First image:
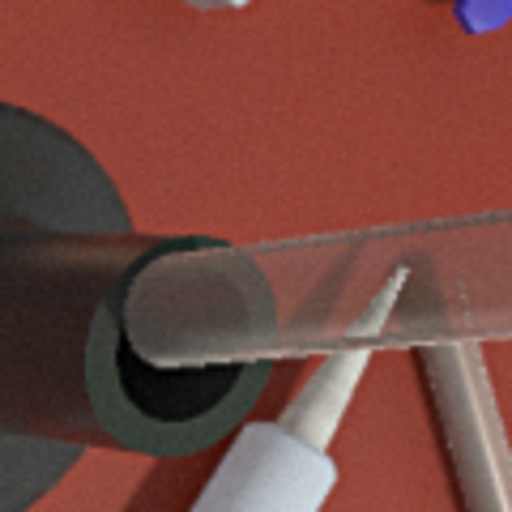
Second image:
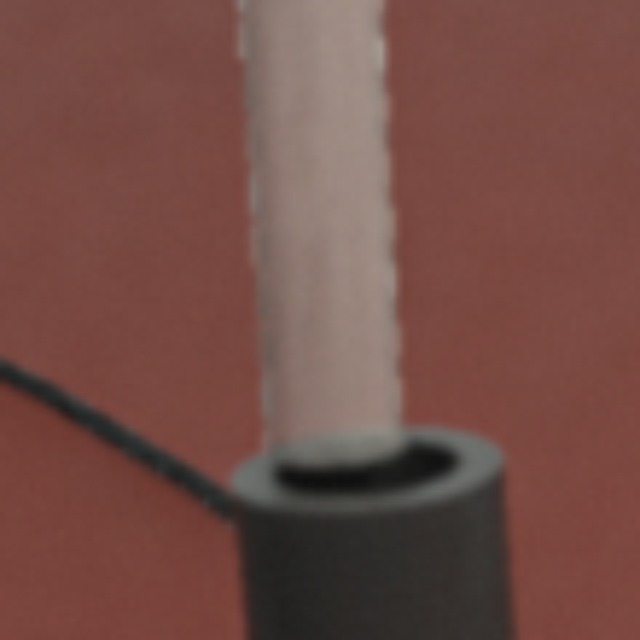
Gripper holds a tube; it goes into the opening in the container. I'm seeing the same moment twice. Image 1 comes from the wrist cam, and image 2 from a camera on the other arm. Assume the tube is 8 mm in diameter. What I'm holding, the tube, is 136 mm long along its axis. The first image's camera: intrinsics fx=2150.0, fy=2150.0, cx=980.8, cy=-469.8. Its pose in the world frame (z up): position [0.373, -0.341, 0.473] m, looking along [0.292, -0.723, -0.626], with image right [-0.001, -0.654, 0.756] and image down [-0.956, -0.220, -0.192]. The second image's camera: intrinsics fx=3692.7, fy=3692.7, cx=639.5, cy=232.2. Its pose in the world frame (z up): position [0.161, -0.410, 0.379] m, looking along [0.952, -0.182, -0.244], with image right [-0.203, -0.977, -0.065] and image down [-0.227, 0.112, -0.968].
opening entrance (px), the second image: [367, 468]
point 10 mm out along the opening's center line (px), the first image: [257, 350]
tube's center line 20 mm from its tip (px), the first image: [337, 291]
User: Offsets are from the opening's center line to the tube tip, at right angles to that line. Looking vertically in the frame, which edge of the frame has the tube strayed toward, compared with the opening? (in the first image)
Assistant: The top edge
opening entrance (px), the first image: [185, 344]
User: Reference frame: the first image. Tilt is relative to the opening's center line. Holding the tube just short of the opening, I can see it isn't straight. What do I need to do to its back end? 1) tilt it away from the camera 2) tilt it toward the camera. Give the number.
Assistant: 2
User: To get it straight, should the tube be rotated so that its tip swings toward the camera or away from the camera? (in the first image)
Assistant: Away from the camera
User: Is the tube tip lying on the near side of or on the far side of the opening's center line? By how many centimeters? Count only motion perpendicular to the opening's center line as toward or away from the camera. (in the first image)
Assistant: 0.2 cm to the near side
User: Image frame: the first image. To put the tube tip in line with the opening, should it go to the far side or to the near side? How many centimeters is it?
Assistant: 0.2 cm to the far side
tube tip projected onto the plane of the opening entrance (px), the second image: [335, 458]
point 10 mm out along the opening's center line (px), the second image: [352, 299]
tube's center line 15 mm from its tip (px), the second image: [320, 191]
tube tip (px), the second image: [334, 449]
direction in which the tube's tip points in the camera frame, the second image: [0.04, 0.99, 0.15]
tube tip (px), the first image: [173, 309]
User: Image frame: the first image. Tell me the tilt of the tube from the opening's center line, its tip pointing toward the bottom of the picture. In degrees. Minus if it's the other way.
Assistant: 5
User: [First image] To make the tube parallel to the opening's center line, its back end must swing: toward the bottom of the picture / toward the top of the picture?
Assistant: down
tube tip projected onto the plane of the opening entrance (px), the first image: [169, 309]
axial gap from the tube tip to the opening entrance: 0.1 cm
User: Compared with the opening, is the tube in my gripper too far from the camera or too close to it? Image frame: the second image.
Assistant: It's too far from the camera.
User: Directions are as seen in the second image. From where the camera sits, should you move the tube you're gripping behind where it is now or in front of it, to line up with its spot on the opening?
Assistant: In front
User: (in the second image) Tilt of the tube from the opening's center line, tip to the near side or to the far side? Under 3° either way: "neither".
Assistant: near side
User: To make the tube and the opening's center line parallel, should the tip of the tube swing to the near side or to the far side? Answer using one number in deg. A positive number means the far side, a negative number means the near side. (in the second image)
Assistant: 5
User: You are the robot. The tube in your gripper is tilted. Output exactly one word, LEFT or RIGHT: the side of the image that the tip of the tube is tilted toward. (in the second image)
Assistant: LEFT
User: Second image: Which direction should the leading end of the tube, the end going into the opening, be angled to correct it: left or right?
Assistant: right
